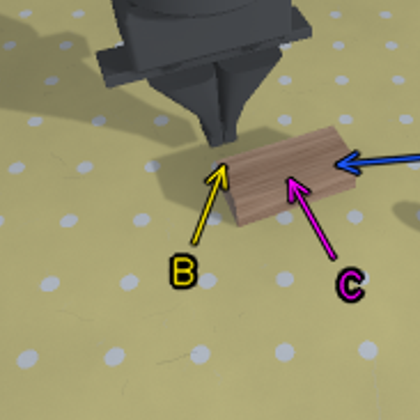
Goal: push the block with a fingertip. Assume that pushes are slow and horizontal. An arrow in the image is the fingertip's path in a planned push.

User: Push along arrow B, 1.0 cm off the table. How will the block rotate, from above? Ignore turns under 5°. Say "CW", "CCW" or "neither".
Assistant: CW
